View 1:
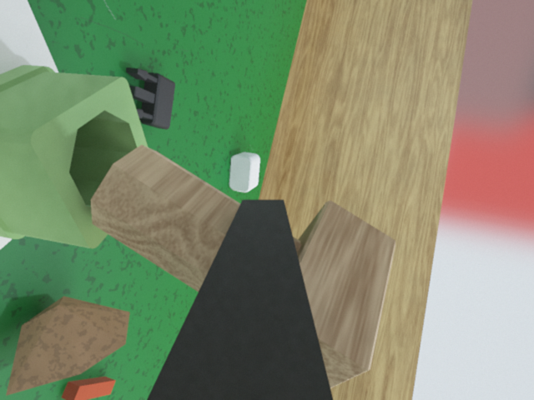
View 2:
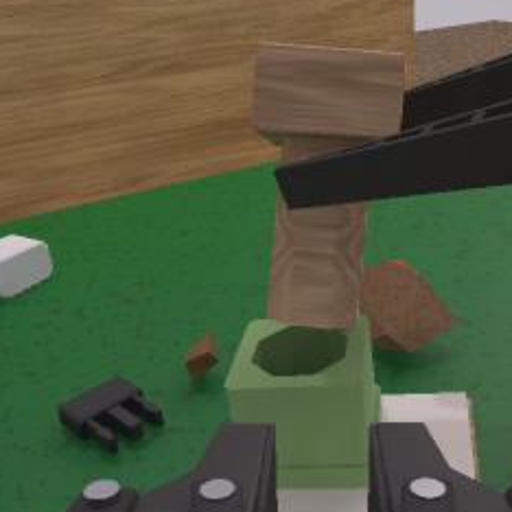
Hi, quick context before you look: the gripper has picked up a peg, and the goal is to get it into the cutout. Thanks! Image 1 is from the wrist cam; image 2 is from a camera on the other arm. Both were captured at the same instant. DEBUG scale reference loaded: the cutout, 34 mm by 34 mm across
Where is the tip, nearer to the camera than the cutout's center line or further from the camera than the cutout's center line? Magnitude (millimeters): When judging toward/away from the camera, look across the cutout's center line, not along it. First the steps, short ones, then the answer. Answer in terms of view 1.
View 1: tip at (126, 185), cutout at (109, 162)
View 2: tip at (312, 321), cutout at (300, 349)
Let g be the gap along the axis, d the offset away from view 1's camera, and s the offset downward in view 1
s ≈ 7.7 mm
In view 1 it looks 6.2 mm out along the axis: 0.79 g + 0.62 d - 0.02 s = 6.2
In view 2 it looks 6.1 mm across the axis (right is positive): -0.61 d + 0.8 s = 6.1
Solving: g = 8.0 mm, d = 0.1 mm
Final answer: further, 0.1 mm
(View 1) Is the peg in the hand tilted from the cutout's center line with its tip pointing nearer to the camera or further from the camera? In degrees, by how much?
nearer, 8°
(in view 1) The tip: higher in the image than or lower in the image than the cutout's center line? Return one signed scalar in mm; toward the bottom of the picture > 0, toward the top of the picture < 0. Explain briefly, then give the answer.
Tip at (126, 185), cutout at (109, 162)
Gap along the axis ≈ 8.1 mm
Pushed straight in, it lands at (106, 182)
Its miss has a component of 21.0 px toward the bottom of the picture
Scale that way ≈ 2.73 px/mm
Offset = 21.0 / 2.73 = 7.7 mm
Final answer: 7.7
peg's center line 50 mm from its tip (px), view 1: (242, 259)
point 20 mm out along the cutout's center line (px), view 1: (158, 168)
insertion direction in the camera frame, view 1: [-0.97, -0.14, 0.20]
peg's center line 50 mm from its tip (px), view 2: (325, 184)
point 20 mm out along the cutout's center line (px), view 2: (292, 301)
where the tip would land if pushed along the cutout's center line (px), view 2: (315, 340)
